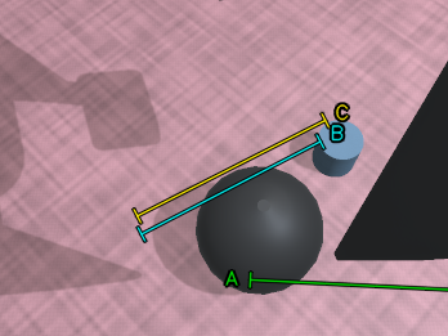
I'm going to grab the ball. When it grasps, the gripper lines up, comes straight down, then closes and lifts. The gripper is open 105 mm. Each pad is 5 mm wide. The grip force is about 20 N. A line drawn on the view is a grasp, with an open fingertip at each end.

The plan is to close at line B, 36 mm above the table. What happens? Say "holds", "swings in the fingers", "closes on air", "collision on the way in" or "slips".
slips
